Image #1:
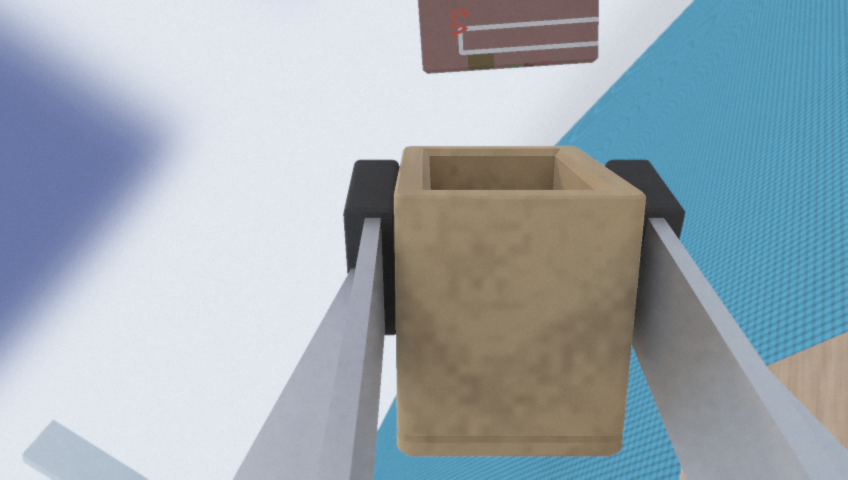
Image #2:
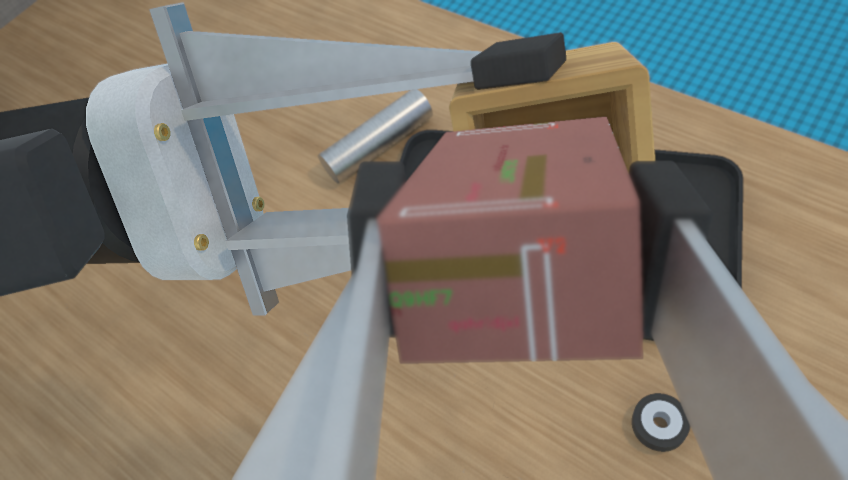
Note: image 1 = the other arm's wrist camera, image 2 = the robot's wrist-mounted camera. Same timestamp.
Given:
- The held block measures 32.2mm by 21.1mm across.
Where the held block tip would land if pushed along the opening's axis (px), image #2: [526, 151]
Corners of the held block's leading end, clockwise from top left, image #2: [449, 134], [603, 119], [607, 215], [460, 224]
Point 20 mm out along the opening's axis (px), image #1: [507, 34]

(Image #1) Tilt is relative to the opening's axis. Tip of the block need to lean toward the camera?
Yes

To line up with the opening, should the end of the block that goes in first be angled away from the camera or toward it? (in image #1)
toward
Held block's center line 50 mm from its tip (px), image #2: [513, 265]

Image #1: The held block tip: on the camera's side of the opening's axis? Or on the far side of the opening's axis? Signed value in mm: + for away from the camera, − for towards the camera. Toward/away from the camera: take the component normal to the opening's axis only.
-6.2

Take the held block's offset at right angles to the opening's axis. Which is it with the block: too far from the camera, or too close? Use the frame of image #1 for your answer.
Too close to the camera, 6.2 mm.
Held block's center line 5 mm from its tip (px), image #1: [501, 21]
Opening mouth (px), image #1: [502, 165]
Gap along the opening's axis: 16.7 mm
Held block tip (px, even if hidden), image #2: [528, 174]

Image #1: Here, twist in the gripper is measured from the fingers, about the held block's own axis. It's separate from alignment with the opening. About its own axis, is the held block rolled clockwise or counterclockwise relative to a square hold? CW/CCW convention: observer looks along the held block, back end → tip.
Counterclockwise
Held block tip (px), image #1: [502, 58]
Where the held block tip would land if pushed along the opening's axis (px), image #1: [498, 172]

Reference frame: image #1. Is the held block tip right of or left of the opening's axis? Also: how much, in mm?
Left, 0.6 mm

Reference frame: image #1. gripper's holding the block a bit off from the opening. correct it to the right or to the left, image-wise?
to the right

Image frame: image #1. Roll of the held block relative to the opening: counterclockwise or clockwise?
Clockwise

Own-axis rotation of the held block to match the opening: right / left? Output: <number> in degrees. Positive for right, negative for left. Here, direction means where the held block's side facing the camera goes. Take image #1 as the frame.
3.3
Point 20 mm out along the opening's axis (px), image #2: [560, 181]
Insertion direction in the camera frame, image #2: [0.12, -0.40, 0.91]
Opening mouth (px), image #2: [554, 153]
